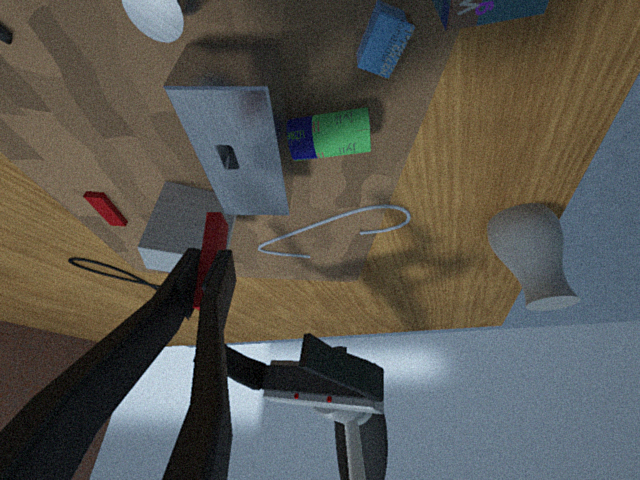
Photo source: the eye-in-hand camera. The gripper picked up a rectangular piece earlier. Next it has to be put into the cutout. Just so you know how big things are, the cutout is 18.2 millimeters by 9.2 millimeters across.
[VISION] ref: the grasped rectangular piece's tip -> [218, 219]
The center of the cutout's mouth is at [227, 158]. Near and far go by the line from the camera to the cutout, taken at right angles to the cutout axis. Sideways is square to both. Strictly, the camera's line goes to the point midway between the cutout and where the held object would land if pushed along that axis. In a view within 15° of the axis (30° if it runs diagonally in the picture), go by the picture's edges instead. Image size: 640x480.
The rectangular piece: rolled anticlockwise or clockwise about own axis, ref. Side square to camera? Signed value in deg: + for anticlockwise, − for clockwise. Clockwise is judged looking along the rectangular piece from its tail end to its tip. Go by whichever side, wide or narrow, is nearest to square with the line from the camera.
18

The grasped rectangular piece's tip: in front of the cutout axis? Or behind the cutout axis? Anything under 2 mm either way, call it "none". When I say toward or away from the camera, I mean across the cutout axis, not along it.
none

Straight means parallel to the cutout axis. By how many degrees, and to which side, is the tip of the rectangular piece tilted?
7° to the left

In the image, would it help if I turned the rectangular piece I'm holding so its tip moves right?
Yes

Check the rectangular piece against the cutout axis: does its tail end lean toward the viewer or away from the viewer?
away

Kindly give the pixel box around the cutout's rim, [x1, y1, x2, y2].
[214, 145, 239, 170]

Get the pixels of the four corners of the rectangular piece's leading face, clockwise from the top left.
[206, 211], [221, 211], [229, 226], [215, 226]

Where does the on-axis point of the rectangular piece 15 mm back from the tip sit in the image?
[214, 247]

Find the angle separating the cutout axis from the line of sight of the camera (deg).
46°

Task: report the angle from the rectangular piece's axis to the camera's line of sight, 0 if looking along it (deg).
64°

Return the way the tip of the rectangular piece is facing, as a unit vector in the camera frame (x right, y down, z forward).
[-0.02, -0.92, 0.39]

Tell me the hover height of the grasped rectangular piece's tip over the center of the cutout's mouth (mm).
41.8 mm

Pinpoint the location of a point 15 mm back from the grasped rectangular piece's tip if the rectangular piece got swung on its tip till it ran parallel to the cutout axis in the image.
[211, 245]

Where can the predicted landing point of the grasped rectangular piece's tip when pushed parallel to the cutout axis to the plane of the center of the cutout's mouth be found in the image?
[233, 160]

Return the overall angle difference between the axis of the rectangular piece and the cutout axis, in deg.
10°
